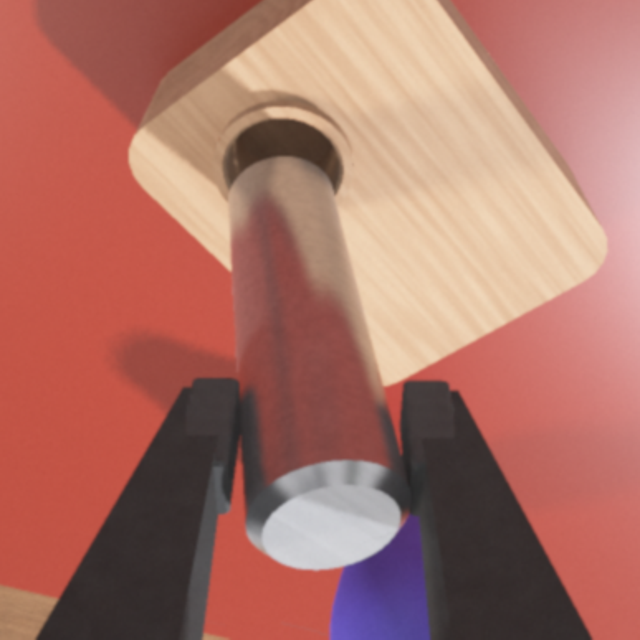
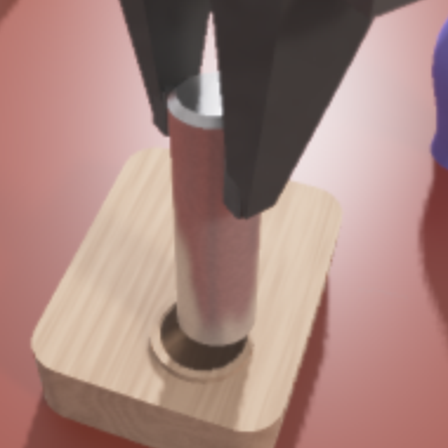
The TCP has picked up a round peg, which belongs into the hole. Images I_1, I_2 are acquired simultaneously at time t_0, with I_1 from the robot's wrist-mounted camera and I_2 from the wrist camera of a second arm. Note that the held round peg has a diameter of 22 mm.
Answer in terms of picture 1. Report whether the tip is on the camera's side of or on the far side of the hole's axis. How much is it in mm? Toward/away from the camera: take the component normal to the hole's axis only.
far side, 4.3 mm
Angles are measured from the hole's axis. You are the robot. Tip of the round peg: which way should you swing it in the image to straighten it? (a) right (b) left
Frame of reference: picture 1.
a
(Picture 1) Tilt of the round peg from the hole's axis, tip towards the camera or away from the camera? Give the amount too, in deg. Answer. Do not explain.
towards, 2°
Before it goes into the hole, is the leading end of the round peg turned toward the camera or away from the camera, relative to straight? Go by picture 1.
toward
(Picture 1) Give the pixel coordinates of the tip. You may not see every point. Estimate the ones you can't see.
[280, 195]
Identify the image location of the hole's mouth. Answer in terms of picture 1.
[283, 170]
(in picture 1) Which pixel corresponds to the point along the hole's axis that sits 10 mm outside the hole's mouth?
[280, 195]
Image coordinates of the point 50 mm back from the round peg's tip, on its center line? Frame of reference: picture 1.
[309, 380]
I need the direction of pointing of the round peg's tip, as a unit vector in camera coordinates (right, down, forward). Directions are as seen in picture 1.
[-0.15, -0.52, 0.84]
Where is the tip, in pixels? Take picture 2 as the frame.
[216, 320]
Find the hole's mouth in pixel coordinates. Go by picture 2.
[202, 332]
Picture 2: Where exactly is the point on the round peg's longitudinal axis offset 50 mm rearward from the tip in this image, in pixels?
[217, 179]
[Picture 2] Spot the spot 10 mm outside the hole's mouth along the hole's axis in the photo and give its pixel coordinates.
[204, 312]
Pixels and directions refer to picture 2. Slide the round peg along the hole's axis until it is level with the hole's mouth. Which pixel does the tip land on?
[216, 326]
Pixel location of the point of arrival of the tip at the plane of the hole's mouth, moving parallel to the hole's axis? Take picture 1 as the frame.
[281, 187]
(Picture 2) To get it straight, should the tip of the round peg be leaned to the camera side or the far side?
Lean it 8° to the far side.
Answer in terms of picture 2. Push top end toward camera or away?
toward
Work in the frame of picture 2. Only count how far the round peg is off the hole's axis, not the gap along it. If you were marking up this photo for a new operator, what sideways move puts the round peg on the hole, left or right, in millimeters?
Left, 3.6 mm
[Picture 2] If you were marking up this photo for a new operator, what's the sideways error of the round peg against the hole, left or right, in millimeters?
Right, 3.6 mm
